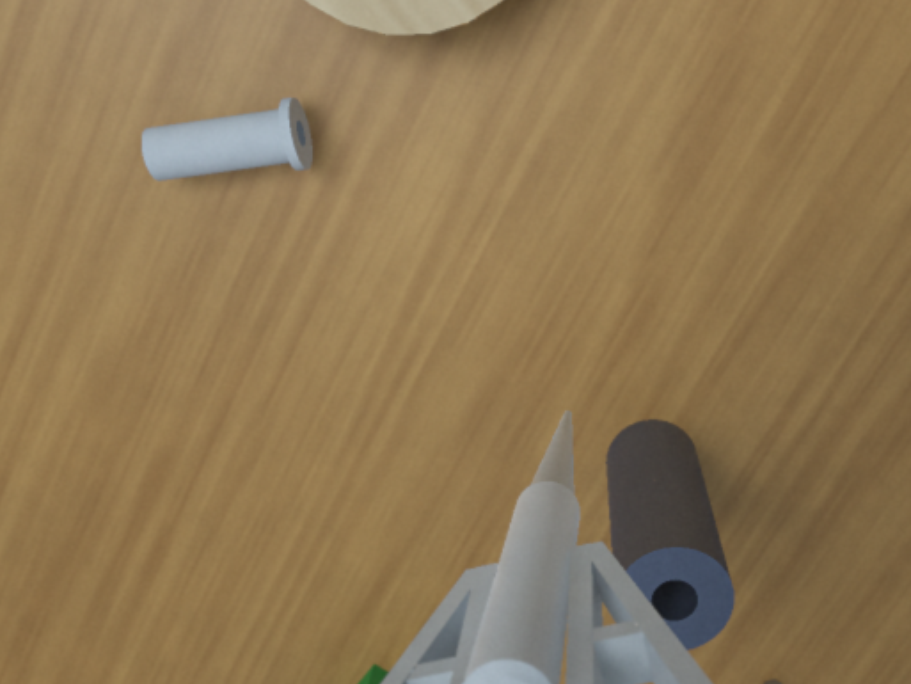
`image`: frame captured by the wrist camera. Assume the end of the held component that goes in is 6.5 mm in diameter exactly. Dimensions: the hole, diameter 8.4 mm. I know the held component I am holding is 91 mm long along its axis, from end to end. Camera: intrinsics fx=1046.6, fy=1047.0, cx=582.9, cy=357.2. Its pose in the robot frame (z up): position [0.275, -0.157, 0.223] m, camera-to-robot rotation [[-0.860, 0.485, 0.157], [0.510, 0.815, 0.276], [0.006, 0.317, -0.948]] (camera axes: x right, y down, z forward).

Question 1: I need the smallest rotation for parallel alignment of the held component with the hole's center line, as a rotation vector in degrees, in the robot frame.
[-7, 1, 0]
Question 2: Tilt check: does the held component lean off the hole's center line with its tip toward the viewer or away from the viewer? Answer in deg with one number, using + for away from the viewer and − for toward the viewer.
7
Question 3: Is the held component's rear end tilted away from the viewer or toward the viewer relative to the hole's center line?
toward
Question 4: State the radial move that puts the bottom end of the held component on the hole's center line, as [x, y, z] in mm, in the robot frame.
[2.5, 41.1, 0.0]
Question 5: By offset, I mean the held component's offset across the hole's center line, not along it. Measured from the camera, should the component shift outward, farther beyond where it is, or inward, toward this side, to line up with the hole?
Outward
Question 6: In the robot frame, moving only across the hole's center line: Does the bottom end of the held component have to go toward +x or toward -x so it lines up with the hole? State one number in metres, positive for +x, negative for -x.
0.0025
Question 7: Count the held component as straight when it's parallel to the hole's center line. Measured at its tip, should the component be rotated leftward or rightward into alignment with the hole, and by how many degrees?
Leftward, 2°
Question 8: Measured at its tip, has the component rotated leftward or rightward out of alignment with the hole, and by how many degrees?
Rightward, 2°
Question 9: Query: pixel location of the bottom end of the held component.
(568, 414)
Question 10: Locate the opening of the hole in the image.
(674, 600)
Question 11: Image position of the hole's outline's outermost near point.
(673, 579)
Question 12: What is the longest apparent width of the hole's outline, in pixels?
47 px
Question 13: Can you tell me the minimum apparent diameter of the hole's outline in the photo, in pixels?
41 px
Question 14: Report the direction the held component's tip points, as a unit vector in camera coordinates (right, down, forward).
[0.04, -0.21, 0.98]
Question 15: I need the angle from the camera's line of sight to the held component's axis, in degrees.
15°
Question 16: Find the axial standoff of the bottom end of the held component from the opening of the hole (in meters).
0.0024 m
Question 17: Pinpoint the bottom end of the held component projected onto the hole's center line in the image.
(675, 607)
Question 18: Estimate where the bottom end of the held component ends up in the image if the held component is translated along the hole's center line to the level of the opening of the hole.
(568, 408)
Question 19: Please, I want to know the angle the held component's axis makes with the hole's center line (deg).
7°
